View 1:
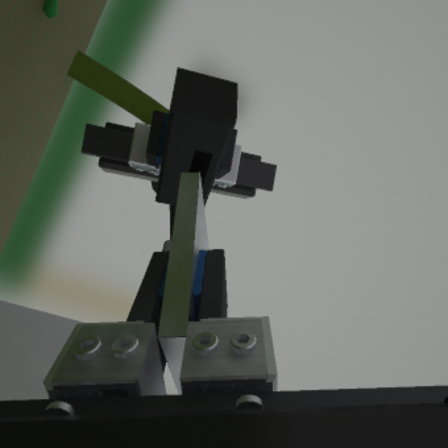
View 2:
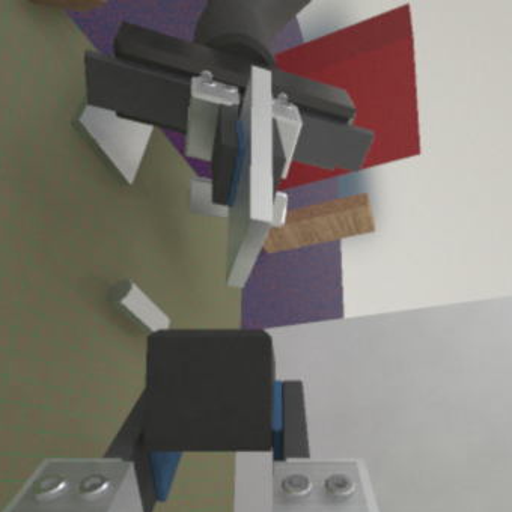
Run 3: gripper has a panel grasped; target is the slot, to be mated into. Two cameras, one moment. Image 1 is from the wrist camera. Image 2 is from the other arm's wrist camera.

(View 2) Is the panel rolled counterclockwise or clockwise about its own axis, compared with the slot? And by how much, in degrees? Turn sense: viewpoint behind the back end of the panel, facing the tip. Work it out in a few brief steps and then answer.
Across its tip, its midline runs from (236, 256) to (255, 259)
Matched to the slot, that would run from (236, 258) to (256, 257)
So it's rolled about 18° counterclockwise
=> Counterclockwise, 18°

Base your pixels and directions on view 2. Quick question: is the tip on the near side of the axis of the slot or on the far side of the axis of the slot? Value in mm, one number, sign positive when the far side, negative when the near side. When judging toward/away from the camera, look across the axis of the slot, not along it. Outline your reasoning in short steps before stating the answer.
View 2: tip at (246, 257), slot at (240, 344)
View 1: tip at (196, 213), slot at (195, 180)
Let g be the gap along the axis, d the offset away from view 2's camera, and s the offset to the right in view 2
s ≈ 1.6 mm
In view 2 it looks 30.1 mm out along the axis: 0.99 g - 0.14 d = 30.1
In view 1 it looks 13.1 mm out along the axis: 0.78 g - 0.63 d + 0.01 s = 13.1
Solving: g = 33.3 mm, d = 20.5 mm
=> +20.5

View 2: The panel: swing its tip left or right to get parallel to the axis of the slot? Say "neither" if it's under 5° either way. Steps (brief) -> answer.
Tip at (246, 257)
50 mm back along its center line: (248, 147)
If it were straight, that would be at (247, 123)
The difference has a component of 1.1 px right
At about 2.68 px/mm, that's 1.1 / 2.68 = 0.4 mm
Its back end leans asin(0.4 / 50) = 0° that way
=> neither

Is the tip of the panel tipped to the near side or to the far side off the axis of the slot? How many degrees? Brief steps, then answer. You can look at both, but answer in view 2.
Tip at (246, 257)
50 mm back along its center line: (248, 147)
If it were straight, that would be at (247, 123)
The difference has a component of 20.7 px to the far side
At about 1.74 px/mm, that's 20.7 / 1.74 = 11.9 mm
Its back end leans asin(11.9 / 50) = 14° that way, so its tip points to the near side
=> Near side, 14°

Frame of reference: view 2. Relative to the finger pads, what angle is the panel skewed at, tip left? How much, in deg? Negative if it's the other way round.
0

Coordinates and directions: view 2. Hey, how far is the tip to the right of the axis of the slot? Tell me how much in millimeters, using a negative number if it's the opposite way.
+1.6

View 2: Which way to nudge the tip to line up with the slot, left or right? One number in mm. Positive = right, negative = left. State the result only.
-1.6
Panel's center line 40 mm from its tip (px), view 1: (190, 296)
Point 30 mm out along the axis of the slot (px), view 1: (189, 231)
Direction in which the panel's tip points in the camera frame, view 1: [-0.02, -0.70, 0.72]
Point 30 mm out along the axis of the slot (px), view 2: (241, 244)
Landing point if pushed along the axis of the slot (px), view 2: (245, 353)
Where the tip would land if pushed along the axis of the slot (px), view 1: (202, 153)

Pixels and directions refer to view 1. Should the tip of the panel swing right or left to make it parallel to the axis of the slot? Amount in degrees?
Right, 1°
